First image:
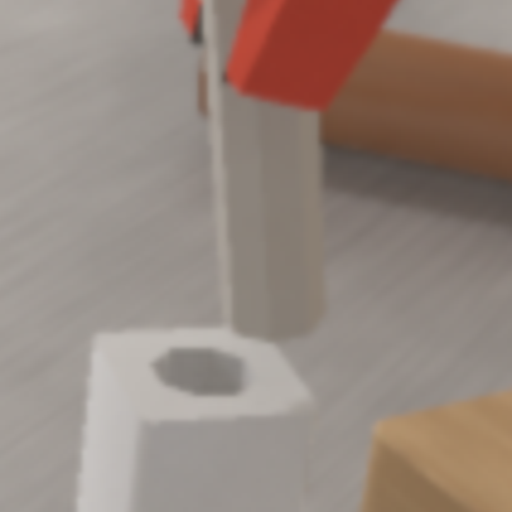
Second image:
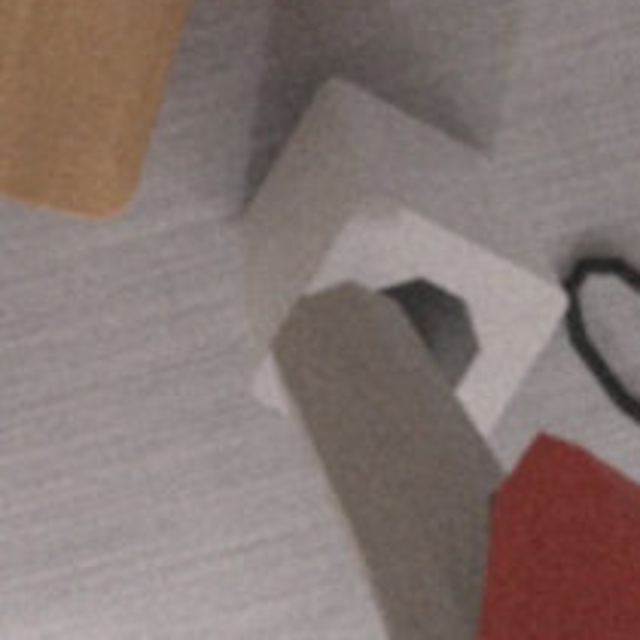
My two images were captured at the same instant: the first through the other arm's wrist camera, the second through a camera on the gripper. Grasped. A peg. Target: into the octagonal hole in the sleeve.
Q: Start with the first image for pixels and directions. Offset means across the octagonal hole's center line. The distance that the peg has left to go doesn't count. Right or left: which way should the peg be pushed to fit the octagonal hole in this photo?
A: It should be pushed to the left.
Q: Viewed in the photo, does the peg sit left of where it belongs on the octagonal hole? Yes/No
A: No
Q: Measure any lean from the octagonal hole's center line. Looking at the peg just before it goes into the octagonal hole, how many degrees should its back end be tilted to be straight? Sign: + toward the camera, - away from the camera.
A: -6°
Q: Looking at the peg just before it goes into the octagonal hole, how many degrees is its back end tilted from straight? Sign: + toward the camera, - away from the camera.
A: +6°
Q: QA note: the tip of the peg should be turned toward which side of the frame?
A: Left
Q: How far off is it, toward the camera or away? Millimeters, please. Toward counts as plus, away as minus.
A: -3.8 mm
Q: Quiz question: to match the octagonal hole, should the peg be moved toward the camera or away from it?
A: Toward it
